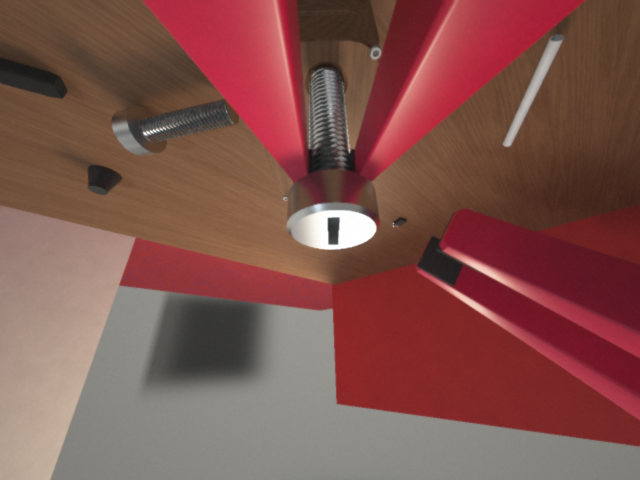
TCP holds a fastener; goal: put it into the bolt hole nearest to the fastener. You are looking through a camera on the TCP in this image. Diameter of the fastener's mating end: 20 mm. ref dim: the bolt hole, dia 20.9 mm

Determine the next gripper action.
It's lined up and straight, so push it straight in.
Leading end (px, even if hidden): (326,84)
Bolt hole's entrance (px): (326,84)
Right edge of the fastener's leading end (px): (341,83)
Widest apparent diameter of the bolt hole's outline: 36 px
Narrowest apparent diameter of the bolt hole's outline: 35 px
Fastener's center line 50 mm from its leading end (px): (329,147)
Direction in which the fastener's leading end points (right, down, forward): [-0.03, -0.90, 0.44]
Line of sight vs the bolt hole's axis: 32 deg
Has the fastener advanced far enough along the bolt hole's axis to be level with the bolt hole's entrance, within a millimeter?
Yes
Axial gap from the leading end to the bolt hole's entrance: 0 mm
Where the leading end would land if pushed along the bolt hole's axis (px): (326,83)
